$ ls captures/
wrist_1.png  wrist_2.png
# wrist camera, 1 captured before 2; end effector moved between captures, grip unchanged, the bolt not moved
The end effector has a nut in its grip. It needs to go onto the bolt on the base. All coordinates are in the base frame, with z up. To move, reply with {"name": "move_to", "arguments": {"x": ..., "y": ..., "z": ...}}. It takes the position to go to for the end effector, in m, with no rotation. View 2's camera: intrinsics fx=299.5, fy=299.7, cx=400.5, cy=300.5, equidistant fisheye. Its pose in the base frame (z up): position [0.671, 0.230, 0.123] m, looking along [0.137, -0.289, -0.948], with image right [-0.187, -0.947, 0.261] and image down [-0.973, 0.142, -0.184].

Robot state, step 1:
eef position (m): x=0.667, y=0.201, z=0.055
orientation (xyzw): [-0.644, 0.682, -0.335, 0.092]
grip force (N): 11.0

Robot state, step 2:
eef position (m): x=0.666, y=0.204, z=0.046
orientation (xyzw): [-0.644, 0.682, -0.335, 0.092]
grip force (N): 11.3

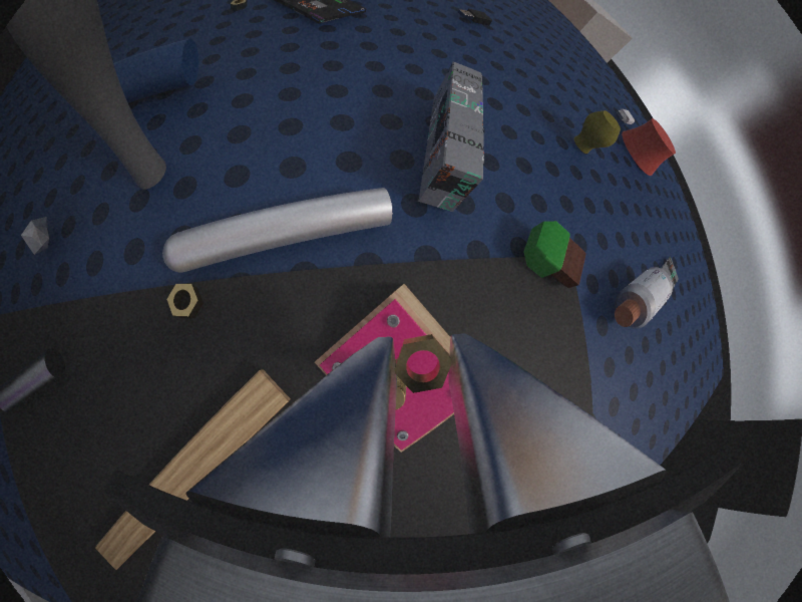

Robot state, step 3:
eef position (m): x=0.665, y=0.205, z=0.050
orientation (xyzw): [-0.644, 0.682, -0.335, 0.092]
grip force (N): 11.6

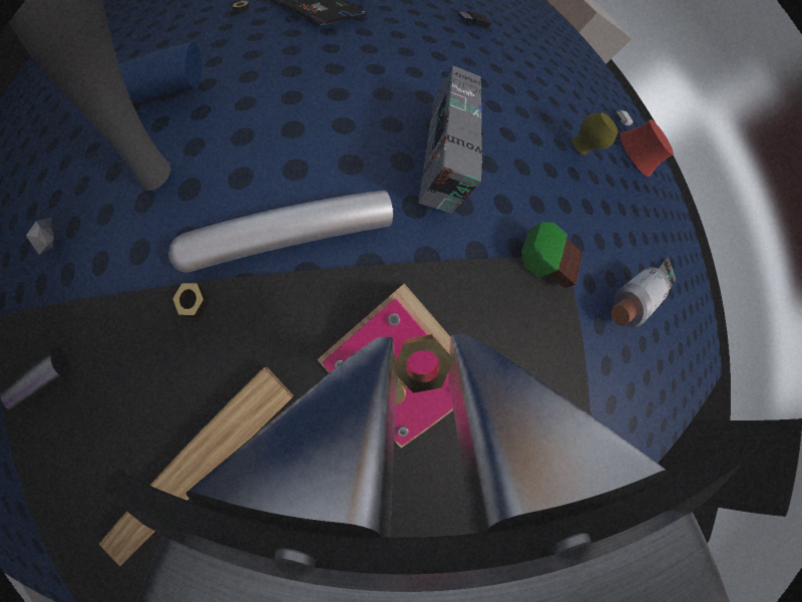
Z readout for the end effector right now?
0.050

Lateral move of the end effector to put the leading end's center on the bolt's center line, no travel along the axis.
{"name": "move_to", "arguments": {"x": 0.656, "y": 0.214, "z": 0.045}}

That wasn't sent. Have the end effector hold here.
{"name": "move_to", "arguments": {"x": 0.665, "y": 0.205, "z": 0.050}}
